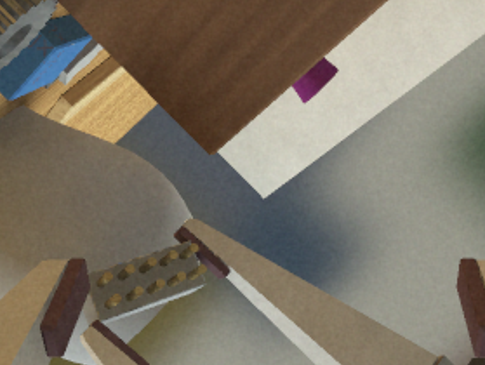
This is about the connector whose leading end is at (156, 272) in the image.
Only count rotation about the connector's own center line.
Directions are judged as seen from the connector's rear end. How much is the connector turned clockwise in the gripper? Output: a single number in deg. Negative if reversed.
-28
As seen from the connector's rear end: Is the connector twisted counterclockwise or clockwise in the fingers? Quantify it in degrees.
Counterclockwise, 28°
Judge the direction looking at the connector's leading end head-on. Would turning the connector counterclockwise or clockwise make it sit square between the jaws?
Counterclockwise
